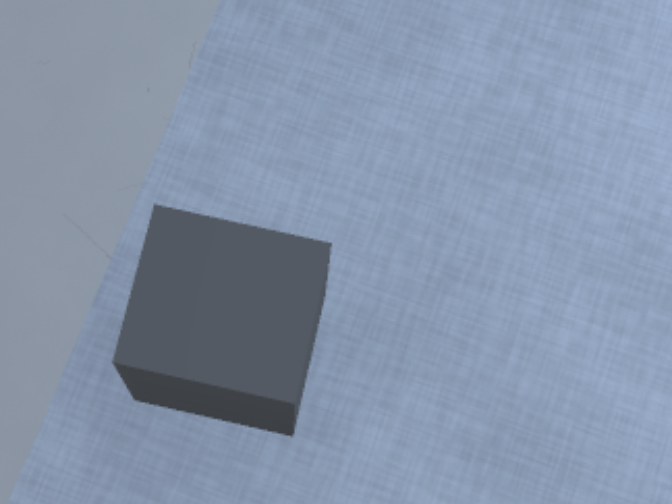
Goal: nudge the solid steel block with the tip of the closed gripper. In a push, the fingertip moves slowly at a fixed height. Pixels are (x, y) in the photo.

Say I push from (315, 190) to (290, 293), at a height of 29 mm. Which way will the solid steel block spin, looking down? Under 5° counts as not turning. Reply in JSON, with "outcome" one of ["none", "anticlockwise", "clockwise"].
{"outcome": "clockwise"}
